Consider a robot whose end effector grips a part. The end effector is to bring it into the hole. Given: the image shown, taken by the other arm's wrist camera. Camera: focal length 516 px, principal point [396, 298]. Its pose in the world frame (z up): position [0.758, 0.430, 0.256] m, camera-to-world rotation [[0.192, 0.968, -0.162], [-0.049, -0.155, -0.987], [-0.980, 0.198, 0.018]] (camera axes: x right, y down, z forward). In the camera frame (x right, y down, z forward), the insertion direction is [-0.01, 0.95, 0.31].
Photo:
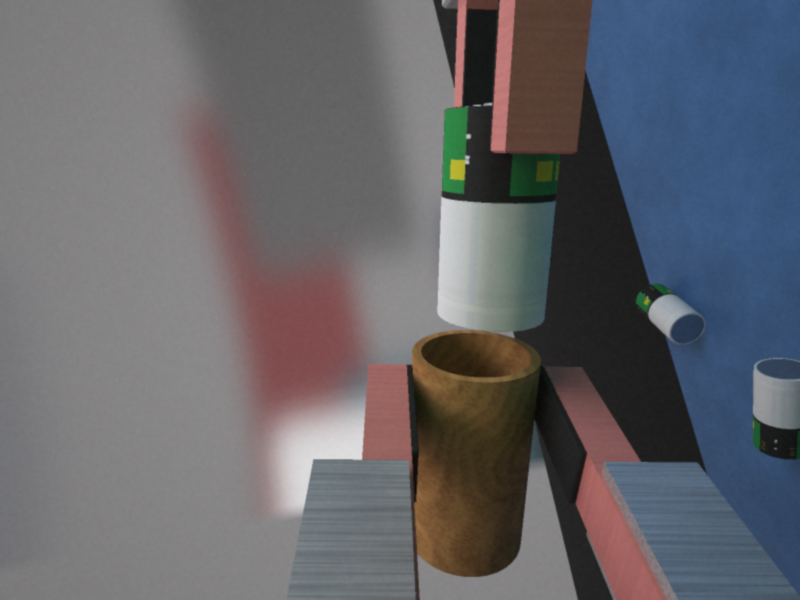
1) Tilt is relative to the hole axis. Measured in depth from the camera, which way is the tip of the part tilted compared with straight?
Toward the camera
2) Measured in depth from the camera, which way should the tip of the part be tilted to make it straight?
Away from the camera
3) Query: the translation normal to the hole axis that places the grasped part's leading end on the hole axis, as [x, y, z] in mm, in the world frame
[0.5, 2.9, 4.4]
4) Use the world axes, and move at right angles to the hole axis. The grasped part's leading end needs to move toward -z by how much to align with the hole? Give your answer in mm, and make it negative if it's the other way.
-4
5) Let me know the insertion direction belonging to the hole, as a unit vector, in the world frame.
[0.87, -0.45, 0.21]
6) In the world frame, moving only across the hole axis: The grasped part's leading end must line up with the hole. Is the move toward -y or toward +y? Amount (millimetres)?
3 mm +y
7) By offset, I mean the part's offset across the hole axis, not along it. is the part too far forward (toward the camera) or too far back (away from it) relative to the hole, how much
too far back, 4 mm
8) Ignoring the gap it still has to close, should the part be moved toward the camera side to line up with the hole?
Yes
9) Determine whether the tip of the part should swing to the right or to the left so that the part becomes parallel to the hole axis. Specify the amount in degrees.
0°
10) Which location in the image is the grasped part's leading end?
[489, 314]
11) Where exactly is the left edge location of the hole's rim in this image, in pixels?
[421, 348]
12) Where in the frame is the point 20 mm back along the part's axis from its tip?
[494, 252]
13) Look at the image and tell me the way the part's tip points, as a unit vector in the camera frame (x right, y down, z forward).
[-0.01, 0.96, 0.28]
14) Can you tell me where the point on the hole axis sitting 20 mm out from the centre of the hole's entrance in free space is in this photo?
[479, 292]
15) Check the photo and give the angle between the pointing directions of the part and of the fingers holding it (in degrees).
0
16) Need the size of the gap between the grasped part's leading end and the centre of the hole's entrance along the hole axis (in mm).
12
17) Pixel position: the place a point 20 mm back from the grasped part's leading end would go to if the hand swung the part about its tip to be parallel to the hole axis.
[494, 252]
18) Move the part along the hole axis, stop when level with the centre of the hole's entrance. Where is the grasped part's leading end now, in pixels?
[487, 349]
